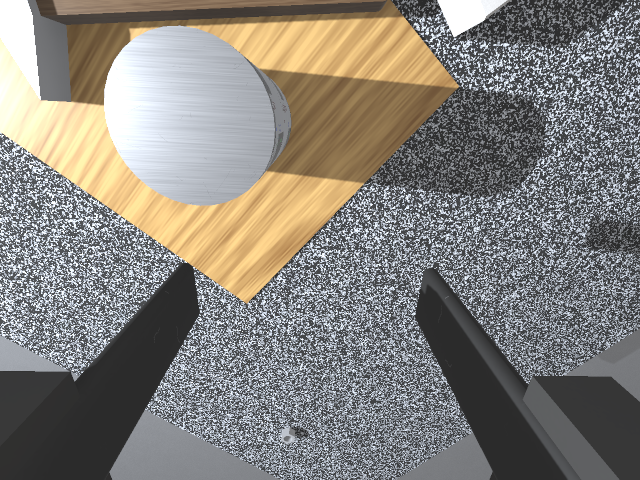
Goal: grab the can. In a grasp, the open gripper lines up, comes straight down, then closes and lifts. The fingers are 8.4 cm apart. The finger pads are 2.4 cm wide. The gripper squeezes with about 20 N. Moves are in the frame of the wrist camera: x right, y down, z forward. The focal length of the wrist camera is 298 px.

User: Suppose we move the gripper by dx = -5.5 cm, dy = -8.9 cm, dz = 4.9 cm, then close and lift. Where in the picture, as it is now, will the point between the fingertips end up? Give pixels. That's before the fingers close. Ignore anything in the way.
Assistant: (210, 113)

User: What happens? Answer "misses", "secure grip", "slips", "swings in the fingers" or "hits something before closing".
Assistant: secure grip
